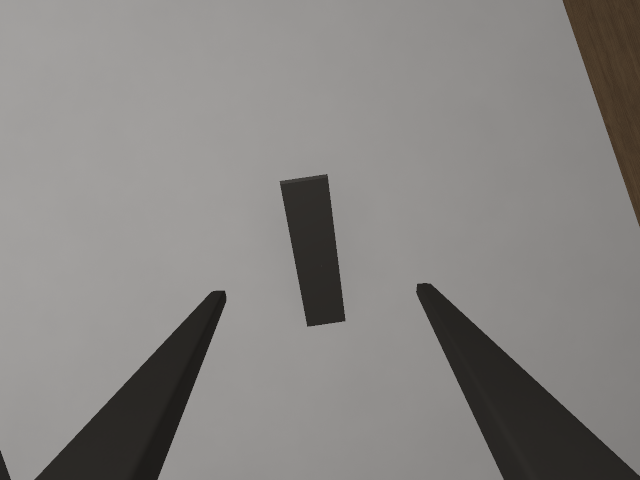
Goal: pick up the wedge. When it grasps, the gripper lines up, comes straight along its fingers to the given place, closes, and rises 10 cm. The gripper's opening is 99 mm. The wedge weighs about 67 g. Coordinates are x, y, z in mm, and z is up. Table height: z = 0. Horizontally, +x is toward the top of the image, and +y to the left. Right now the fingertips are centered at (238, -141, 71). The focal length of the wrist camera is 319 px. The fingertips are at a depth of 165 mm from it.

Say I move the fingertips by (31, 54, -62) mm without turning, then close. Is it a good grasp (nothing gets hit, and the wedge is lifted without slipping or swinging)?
No.

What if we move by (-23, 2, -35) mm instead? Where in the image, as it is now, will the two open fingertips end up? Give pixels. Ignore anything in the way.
(239, 322) and (396, 316)

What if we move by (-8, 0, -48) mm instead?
(247, 293) and (394, 288)

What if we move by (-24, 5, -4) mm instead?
(219, 339) and (405, 333)

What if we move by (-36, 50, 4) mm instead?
(125, 367) and (321, 360)
